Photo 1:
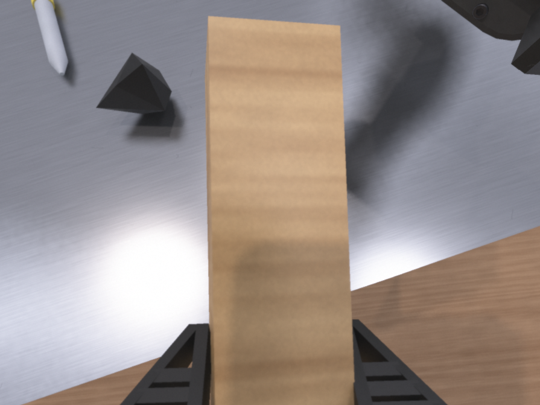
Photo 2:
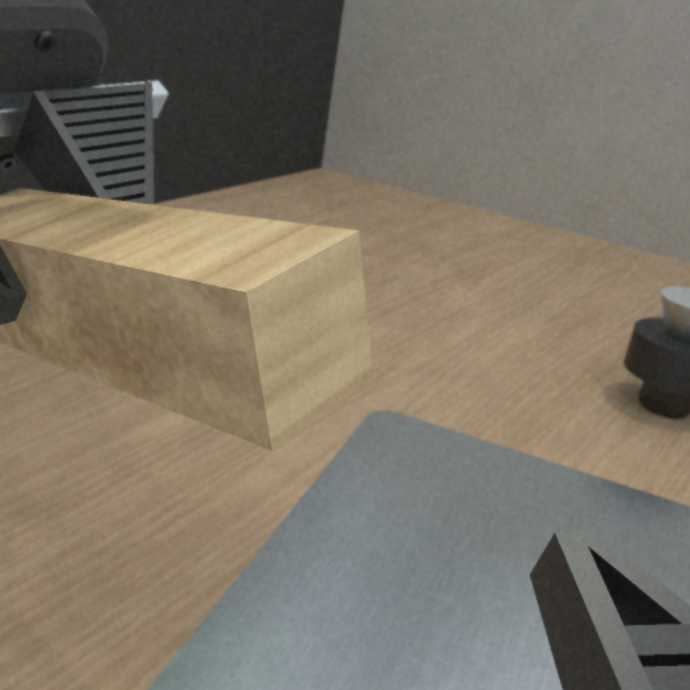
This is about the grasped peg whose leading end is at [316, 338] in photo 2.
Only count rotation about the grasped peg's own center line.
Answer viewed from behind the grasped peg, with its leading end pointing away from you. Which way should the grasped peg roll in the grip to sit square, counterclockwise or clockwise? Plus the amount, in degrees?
Counterclockwise, 9°
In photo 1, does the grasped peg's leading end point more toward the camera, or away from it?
Away
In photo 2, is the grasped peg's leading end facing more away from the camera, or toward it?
Toward
